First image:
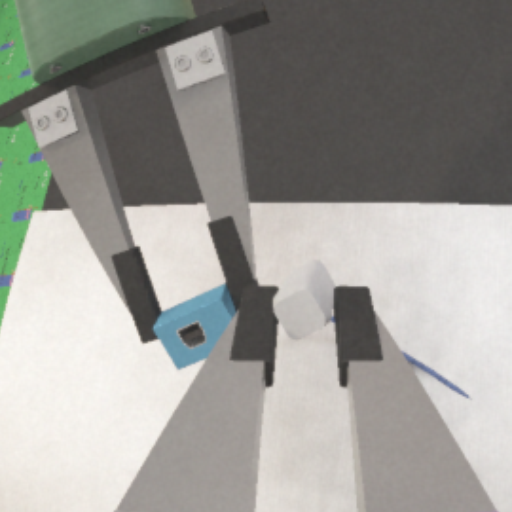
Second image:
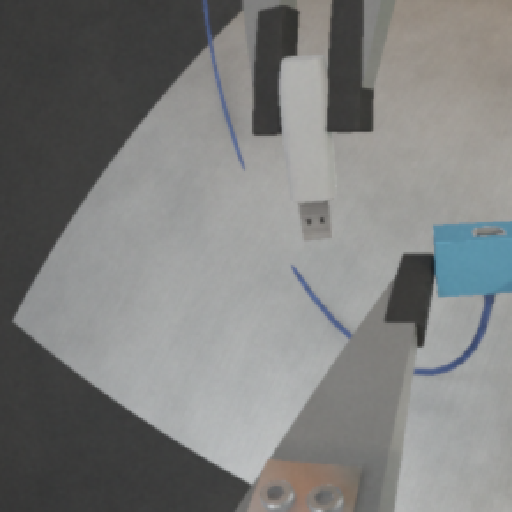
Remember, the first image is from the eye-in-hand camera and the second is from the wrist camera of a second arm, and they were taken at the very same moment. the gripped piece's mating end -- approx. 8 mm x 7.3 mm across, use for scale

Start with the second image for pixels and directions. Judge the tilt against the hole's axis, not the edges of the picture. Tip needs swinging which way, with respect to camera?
Toward the camera.
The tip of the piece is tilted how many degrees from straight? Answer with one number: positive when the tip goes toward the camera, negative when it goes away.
-10°
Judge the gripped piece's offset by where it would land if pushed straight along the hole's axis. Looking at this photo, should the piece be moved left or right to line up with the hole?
It should be moved right.
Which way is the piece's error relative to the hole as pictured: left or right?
Left
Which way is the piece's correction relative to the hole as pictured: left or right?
Right
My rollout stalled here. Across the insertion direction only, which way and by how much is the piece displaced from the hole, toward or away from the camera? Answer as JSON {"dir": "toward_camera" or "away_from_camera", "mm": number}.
{"dir": "toward_camera", "mm": 1}
